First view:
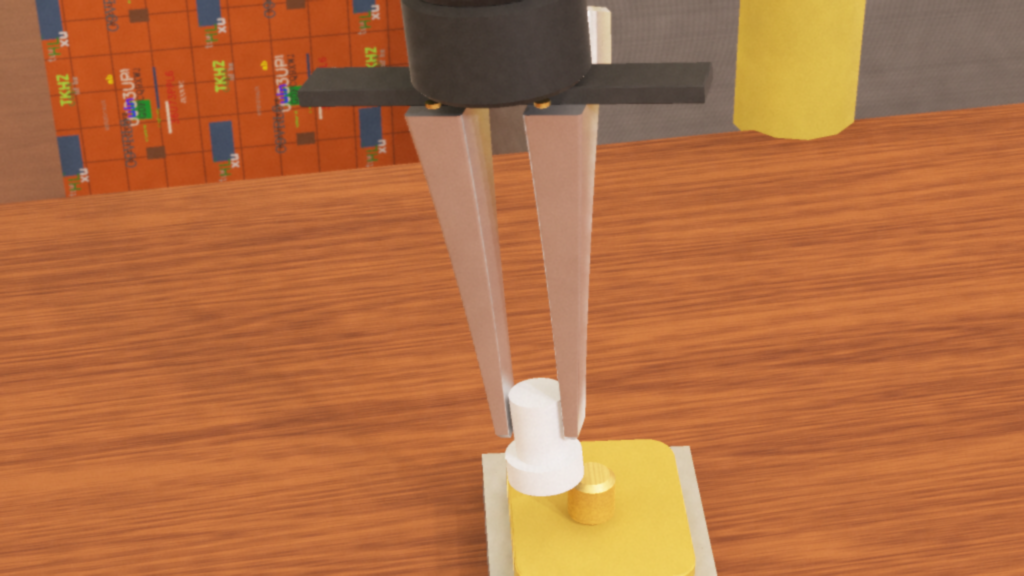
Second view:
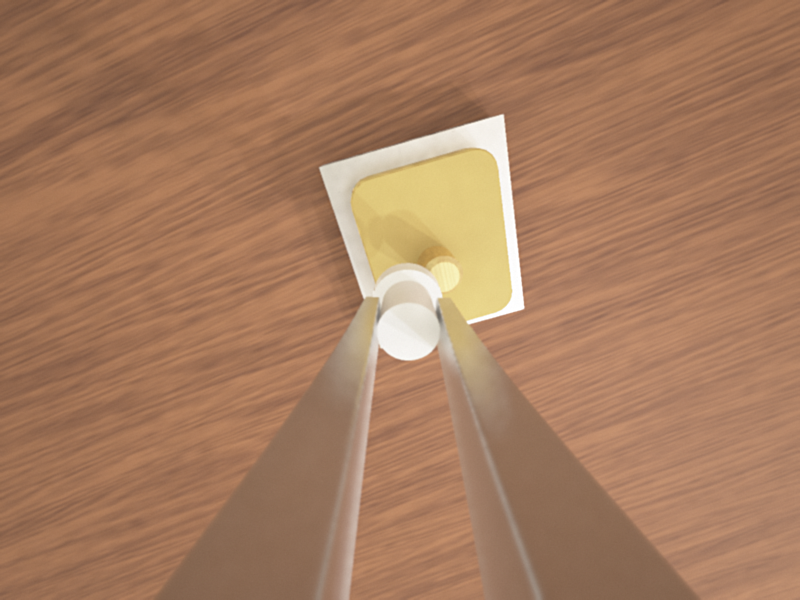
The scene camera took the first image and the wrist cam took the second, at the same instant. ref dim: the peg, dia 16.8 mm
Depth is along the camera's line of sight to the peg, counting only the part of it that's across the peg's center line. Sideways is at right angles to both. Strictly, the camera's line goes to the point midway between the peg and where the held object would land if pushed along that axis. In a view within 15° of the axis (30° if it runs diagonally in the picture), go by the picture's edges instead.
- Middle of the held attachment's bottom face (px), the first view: (545,475)
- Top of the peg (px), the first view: (591,473)
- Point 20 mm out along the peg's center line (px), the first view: (592,428)
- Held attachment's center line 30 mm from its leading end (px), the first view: (537,401)
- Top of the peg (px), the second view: (443,277)
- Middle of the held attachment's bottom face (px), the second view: (406,295)
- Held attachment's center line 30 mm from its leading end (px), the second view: (408,327)
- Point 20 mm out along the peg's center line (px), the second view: (457,298)
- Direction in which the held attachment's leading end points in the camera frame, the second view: [0.00, -0.35, 0.94]
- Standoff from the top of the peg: 2 mm
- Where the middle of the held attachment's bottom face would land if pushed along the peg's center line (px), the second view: (406,293)
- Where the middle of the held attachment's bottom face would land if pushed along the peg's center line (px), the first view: (545,479)
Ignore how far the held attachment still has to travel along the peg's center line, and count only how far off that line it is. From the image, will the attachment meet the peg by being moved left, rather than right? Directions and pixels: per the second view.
No
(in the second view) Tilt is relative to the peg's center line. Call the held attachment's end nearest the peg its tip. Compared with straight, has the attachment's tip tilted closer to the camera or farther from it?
Farther from the camera.
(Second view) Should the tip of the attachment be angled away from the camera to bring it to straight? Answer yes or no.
no
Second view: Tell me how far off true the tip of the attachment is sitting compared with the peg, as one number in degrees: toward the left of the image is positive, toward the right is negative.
-4°
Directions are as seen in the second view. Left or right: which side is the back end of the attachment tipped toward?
Left
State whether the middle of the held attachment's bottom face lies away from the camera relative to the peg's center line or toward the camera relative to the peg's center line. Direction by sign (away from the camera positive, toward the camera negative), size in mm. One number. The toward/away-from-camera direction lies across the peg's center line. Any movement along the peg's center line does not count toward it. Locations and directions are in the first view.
-4
